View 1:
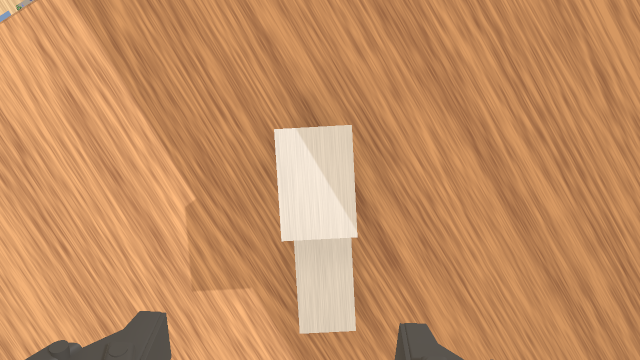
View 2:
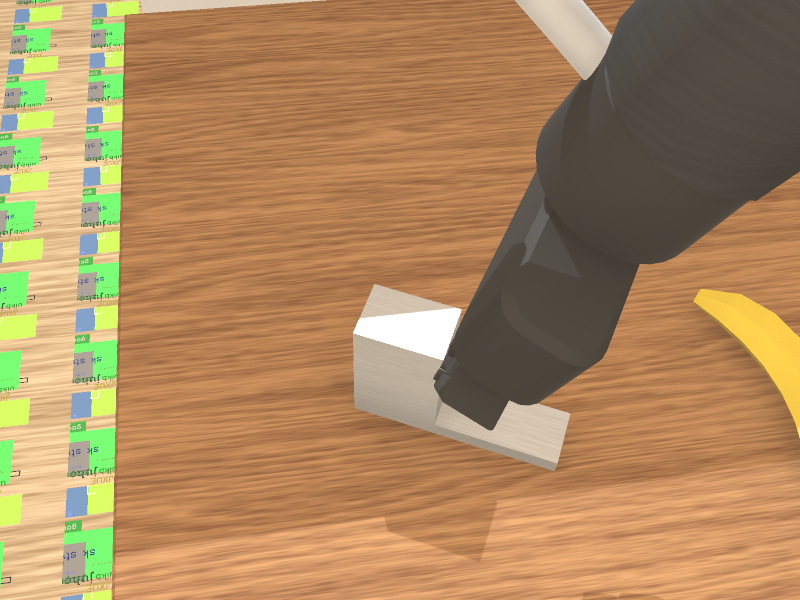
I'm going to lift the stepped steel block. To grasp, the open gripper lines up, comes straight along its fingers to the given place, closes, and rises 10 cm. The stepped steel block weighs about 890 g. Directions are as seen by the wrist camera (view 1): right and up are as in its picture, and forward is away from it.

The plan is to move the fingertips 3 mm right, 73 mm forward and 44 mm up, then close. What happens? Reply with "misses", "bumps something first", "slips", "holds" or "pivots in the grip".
holds
